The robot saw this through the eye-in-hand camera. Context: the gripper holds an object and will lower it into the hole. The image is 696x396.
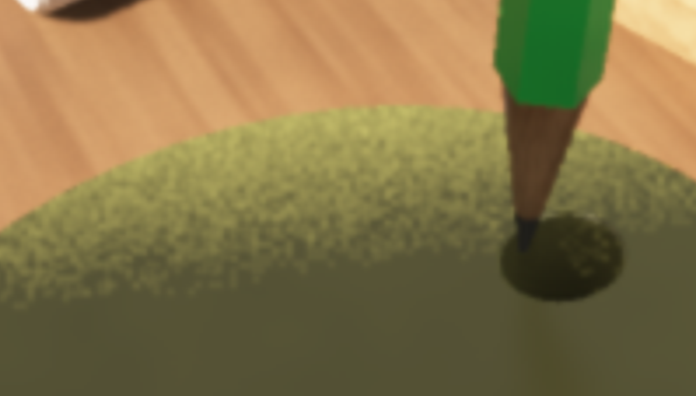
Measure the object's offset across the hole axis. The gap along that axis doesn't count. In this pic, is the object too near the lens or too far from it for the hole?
Too near
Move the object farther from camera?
Yes
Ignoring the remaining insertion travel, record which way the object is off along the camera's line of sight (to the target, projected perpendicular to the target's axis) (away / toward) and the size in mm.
Toward, 1.9 mm
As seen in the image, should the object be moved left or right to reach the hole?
Right
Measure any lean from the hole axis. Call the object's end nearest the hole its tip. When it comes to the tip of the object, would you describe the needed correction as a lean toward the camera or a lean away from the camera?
Toward
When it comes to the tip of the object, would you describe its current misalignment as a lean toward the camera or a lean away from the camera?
Away
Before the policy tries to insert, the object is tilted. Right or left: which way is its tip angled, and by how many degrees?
Left, 8.7 degrees
